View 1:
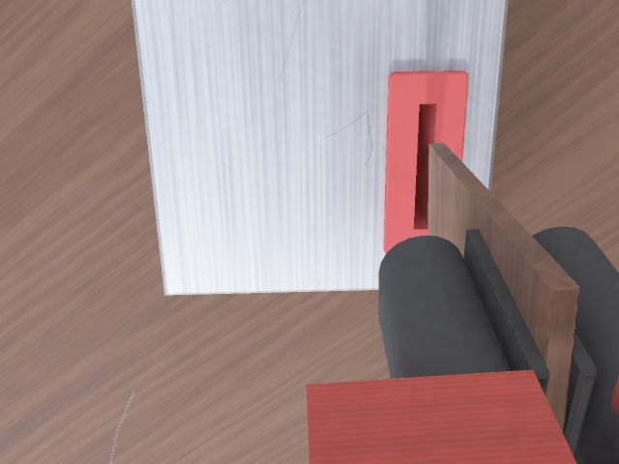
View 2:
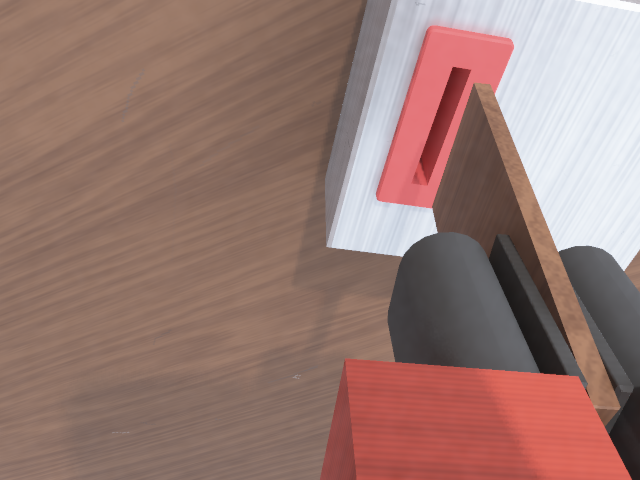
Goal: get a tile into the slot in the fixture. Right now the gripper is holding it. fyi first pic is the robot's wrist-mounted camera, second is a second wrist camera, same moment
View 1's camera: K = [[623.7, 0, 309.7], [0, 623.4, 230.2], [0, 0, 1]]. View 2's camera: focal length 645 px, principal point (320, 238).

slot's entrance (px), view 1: (424, 169)
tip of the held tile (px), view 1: (435, 210)
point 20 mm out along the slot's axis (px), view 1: (444, 196)
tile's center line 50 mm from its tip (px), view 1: (514, 337)
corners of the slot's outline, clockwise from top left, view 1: (419, 103), (436, 103), (429, 229), (413, 229)
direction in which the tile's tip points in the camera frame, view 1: [-0.02, -0.36, 0.93]
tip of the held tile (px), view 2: (458, 149)
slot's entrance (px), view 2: (439, 130)
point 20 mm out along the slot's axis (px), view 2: (454, 192)
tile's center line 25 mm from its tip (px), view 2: (485, 242)
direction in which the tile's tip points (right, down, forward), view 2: [-0.01, -0.68, 0.73]
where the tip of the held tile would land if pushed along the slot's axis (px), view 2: (447, 110)
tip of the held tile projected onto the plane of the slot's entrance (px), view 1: (422, 190)

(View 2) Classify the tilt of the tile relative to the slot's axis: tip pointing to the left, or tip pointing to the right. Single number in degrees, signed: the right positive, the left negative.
0

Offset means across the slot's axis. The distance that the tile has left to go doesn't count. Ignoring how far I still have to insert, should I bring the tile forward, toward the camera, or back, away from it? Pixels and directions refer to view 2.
I should bring it back.

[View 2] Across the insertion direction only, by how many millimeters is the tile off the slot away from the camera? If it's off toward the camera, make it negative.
-4.2 mm

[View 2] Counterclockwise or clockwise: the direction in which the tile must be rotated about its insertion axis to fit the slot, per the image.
clockwise

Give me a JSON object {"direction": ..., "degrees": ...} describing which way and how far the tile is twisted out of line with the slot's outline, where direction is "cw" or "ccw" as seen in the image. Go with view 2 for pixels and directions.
{"direction": "ccw", "degrees": 2}
